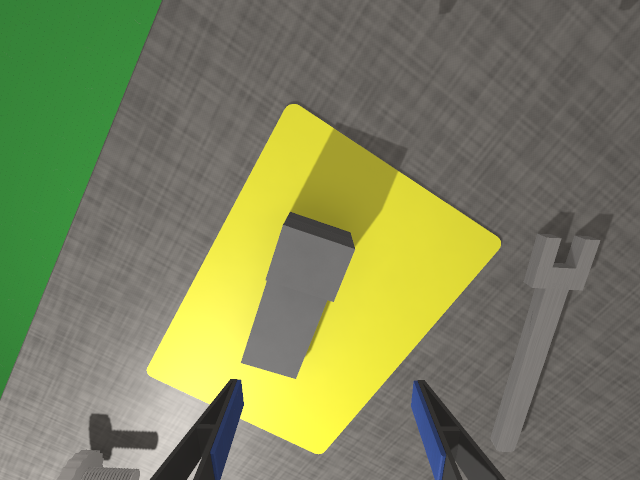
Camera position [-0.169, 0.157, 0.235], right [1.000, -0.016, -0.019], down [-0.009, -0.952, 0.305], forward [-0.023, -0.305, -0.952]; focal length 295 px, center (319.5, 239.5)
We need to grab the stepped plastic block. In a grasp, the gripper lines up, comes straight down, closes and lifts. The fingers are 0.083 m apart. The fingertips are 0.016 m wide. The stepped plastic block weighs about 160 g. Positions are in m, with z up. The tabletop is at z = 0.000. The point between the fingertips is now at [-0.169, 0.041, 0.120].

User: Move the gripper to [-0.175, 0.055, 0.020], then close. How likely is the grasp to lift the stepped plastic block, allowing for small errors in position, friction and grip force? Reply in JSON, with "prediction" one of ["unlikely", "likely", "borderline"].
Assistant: {"prediction": "borderline"}

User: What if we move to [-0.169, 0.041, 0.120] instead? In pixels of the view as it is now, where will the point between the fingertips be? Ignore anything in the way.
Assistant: [326, 393]

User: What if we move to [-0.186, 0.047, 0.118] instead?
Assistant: [292, 380]

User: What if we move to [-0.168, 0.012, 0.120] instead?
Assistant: [330, 437]

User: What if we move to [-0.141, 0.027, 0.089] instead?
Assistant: [374, 371]
